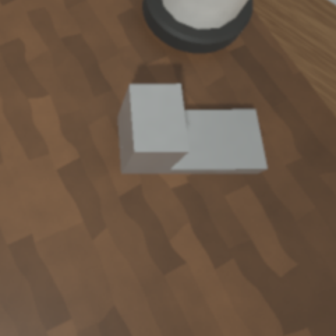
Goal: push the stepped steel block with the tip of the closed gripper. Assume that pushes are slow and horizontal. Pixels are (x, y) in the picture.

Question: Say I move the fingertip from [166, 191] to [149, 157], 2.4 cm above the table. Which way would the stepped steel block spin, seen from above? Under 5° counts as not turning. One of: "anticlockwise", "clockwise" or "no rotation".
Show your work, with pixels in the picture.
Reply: In the picture, it goes mostly up.
The center of mass is at [170, 135].
The push's line passes left of the center of mass.
Pushing up, left of the center of mass, turns it clockwise.
Answer: clockwise
